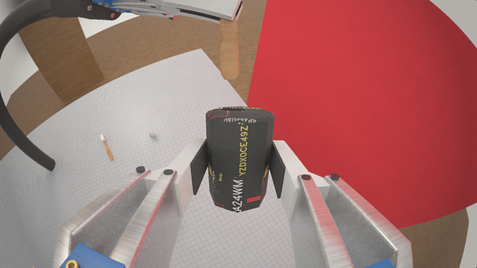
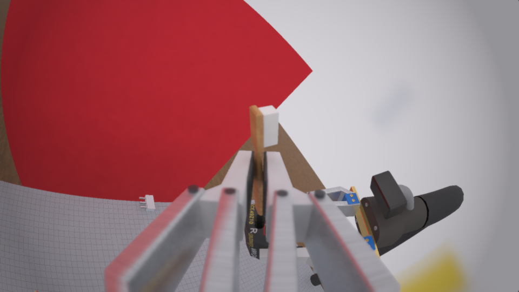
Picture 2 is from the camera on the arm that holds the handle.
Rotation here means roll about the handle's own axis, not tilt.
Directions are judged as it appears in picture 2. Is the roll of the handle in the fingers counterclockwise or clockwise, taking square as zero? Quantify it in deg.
Counterclockwise, 22.0°
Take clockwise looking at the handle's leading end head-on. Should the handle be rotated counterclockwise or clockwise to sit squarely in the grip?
Counterclockwise
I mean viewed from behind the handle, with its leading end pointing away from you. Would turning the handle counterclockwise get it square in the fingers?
No
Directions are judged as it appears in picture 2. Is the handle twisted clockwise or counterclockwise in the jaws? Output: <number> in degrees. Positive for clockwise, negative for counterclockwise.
-22.0
